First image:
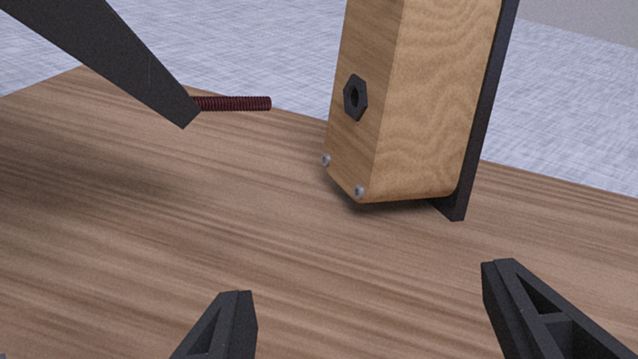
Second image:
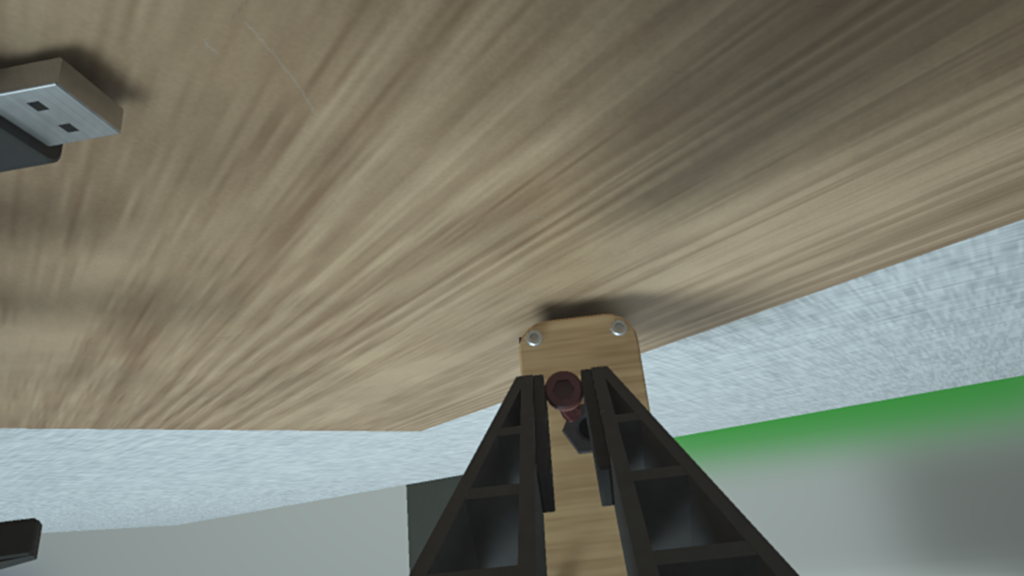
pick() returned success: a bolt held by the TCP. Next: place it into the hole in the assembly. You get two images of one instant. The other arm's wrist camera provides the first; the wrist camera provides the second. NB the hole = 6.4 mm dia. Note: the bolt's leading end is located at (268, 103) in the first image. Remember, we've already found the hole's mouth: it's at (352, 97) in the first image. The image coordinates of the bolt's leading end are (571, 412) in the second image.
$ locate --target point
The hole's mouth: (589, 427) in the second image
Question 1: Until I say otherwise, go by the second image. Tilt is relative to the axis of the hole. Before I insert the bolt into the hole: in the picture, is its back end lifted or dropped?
Dropped
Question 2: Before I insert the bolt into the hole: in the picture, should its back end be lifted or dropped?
Lifted
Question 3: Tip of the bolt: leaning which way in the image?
Right
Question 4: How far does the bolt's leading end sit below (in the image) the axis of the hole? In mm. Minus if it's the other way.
+0.8
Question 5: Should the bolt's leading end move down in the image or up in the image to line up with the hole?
up
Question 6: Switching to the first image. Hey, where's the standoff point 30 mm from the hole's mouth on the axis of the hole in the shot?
(272, 98)
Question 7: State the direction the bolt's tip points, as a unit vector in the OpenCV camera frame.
[0.88, -0.05, 0.48]
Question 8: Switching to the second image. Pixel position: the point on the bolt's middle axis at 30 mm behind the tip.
(564, 393)
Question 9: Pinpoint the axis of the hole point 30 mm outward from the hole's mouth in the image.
(591, 410)
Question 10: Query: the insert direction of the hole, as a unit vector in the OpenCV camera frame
[0.08, 0.34, 0.94]
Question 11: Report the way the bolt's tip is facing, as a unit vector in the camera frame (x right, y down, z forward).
[0.12, 0.31, 0.94]
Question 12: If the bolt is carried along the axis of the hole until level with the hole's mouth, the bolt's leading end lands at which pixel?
(572, 430)
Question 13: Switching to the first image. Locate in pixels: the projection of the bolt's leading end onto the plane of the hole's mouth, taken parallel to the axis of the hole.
(359, 102)
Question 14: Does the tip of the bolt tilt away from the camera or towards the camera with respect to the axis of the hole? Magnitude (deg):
away, 2 degrees
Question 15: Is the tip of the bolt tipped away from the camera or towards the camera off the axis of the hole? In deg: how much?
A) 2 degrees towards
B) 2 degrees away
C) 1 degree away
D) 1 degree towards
B
